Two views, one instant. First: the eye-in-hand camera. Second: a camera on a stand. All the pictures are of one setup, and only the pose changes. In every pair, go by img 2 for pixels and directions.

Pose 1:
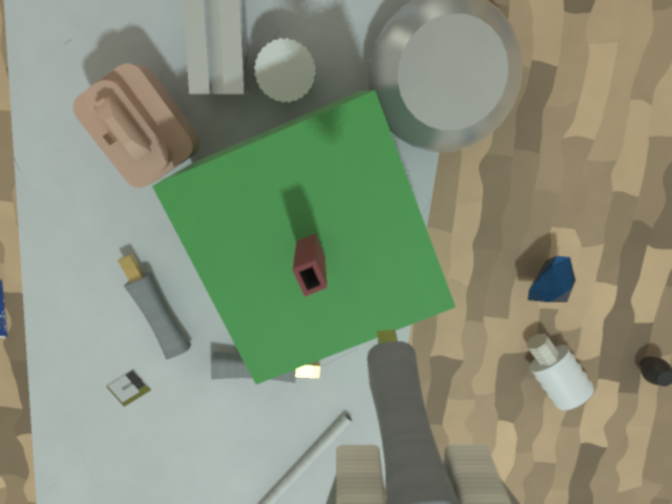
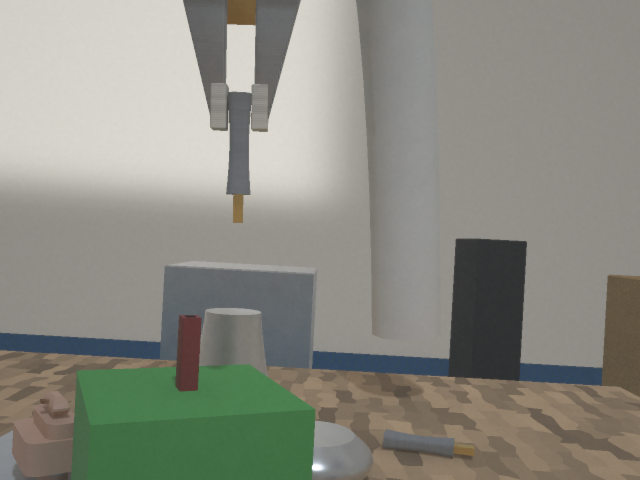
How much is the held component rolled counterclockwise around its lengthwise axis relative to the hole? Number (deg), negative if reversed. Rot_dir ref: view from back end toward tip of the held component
-17
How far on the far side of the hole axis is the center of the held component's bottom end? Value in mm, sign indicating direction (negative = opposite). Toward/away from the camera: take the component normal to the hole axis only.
-4.4
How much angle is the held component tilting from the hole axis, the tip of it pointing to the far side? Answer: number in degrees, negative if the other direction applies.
1
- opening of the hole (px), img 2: (190, 316)

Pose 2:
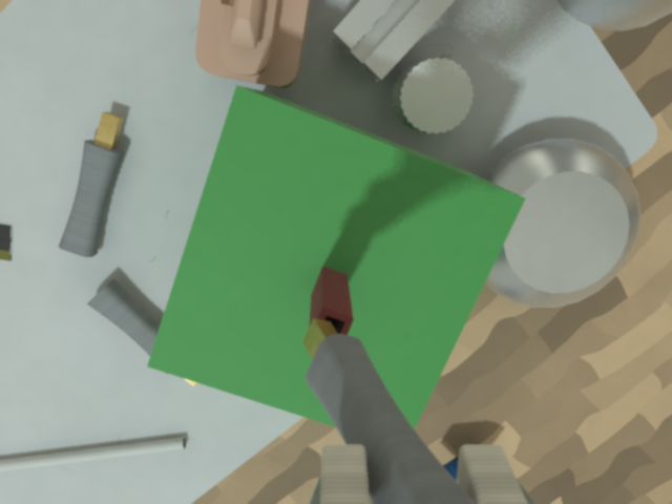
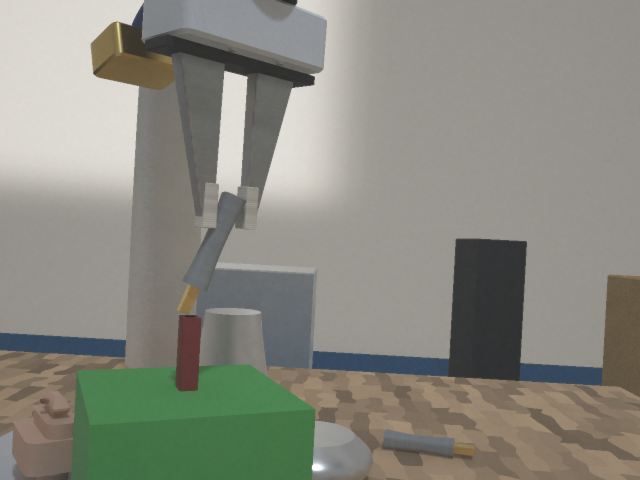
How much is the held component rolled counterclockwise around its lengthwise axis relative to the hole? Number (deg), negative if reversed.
-2
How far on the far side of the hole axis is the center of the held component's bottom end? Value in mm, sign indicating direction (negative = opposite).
-1.5
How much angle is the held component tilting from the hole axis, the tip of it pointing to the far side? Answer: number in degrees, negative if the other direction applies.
-3
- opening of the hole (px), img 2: (190, 316)

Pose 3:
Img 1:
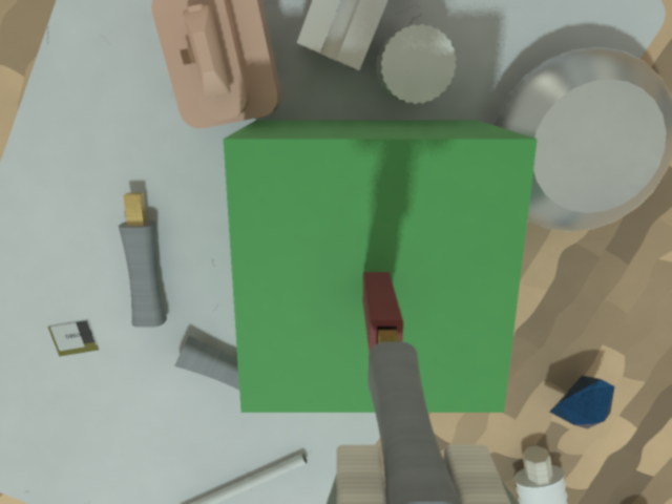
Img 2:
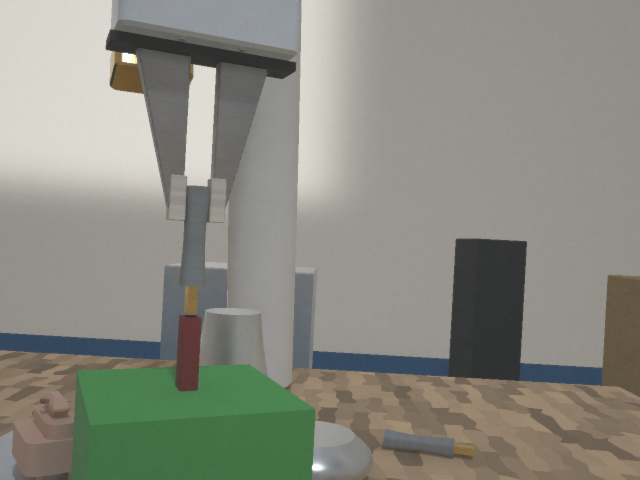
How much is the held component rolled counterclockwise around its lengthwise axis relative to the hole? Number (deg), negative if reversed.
0
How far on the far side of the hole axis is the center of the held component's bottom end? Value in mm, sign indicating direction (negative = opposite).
0.0
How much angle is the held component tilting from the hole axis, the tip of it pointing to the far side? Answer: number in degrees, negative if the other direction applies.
0
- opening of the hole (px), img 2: (190, 316)

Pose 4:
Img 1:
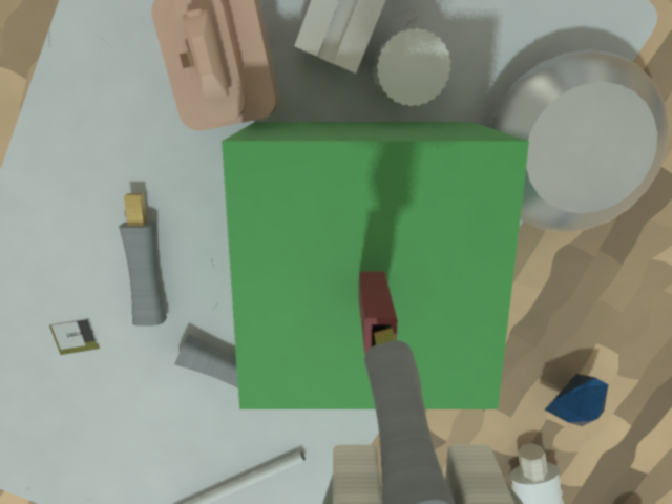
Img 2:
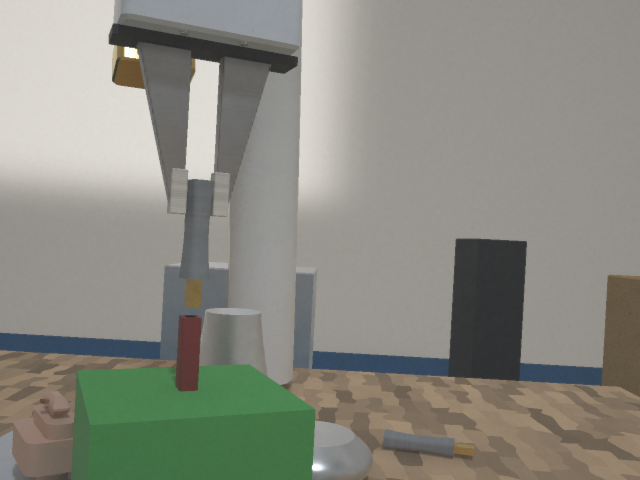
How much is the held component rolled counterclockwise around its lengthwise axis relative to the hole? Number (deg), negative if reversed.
18
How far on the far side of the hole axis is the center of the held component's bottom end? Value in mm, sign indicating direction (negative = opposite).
1.5
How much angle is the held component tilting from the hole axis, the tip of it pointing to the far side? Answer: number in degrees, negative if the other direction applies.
0
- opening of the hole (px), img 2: (190, 316)

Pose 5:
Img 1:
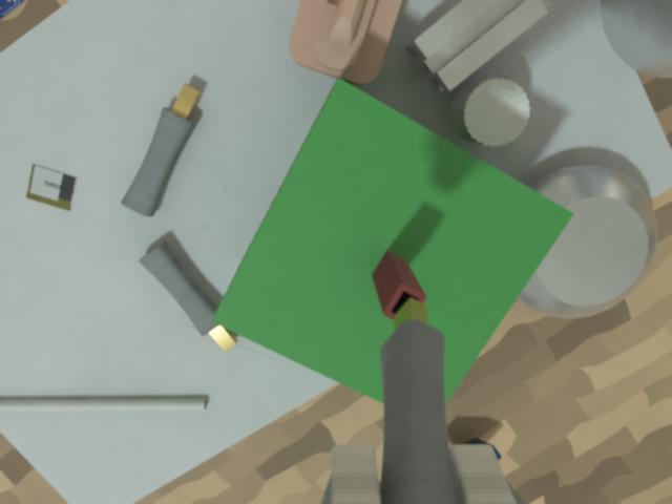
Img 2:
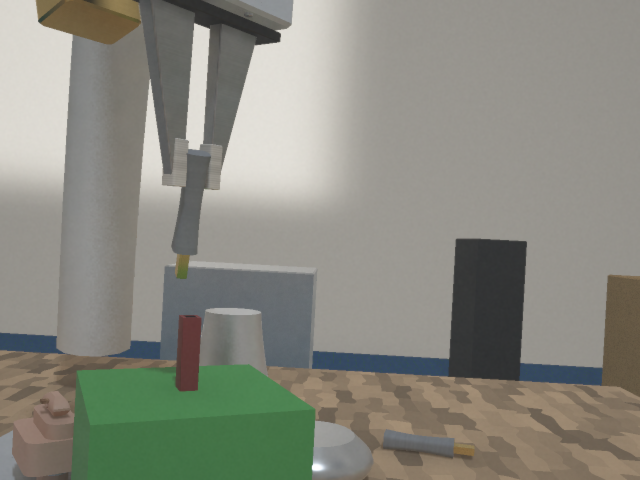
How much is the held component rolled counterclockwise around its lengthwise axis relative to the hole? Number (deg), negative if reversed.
-3
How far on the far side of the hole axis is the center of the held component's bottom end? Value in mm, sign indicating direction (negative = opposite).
4.4
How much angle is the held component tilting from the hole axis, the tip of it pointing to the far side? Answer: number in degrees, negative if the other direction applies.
17
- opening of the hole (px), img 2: (190, 316)
